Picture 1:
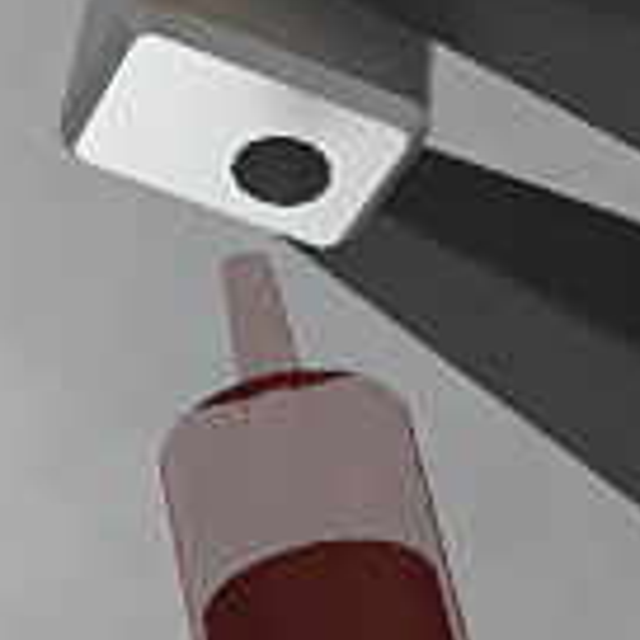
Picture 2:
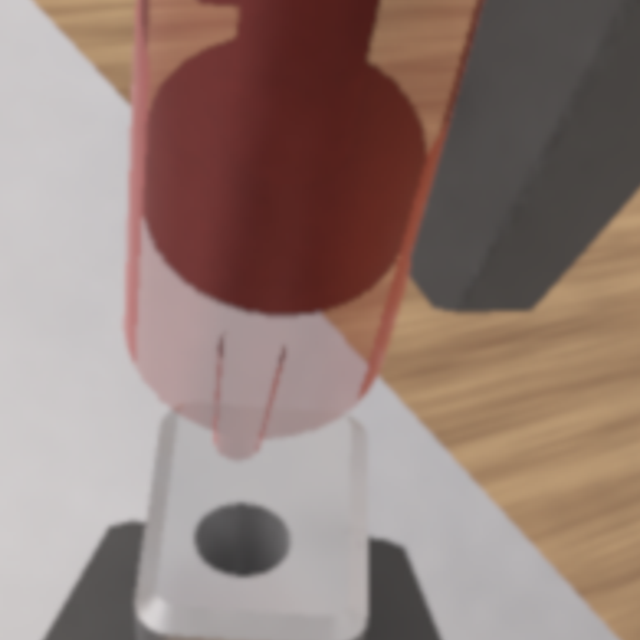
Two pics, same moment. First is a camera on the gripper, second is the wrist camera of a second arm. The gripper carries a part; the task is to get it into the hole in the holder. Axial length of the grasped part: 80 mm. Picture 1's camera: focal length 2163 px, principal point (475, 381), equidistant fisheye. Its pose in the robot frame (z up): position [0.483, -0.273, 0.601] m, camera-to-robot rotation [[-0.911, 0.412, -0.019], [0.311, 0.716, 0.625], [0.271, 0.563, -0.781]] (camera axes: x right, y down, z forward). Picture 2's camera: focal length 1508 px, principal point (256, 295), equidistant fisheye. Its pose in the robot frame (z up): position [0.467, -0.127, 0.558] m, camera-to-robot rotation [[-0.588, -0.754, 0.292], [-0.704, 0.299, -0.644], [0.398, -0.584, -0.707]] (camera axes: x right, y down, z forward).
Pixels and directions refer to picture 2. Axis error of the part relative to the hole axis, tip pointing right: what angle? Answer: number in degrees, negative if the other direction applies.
-3.3

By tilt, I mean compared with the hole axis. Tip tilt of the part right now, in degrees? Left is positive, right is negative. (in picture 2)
+3.3°

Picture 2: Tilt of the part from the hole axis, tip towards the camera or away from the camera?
Away

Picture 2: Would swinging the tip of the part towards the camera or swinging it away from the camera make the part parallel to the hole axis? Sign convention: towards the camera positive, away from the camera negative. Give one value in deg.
14.8

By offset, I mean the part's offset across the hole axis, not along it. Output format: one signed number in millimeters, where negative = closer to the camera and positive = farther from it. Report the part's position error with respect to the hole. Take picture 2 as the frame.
1.5
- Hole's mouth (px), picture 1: (281, 171)
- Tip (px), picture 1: (246, 266)
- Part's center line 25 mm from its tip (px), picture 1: (315, 578)
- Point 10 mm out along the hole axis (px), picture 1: (269, 277)
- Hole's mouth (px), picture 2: (242, 539)
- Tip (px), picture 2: (237, 439)
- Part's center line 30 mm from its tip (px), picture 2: (281, 169)
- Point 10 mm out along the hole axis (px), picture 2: (247, 446)
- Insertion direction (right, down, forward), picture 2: [-0.04, 0.76, 0.65]
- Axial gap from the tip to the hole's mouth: 9.1 mm
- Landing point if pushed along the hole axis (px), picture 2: (233, 523)
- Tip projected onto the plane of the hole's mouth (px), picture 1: (258, 171)

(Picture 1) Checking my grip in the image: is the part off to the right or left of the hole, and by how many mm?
Left, 1.7 mm

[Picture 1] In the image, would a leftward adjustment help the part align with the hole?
No
